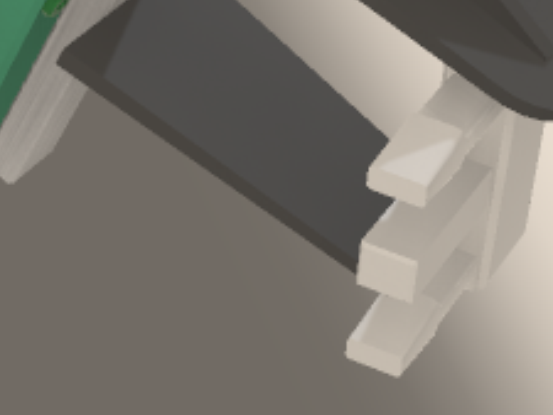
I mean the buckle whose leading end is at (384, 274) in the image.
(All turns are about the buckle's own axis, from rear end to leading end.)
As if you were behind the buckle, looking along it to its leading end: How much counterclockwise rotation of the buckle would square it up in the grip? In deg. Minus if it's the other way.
+23
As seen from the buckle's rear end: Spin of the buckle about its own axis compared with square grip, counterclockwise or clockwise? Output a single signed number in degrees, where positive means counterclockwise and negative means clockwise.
-23
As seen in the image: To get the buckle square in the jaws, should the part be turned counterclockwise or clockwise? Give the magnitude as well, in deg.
clockwise, 23°
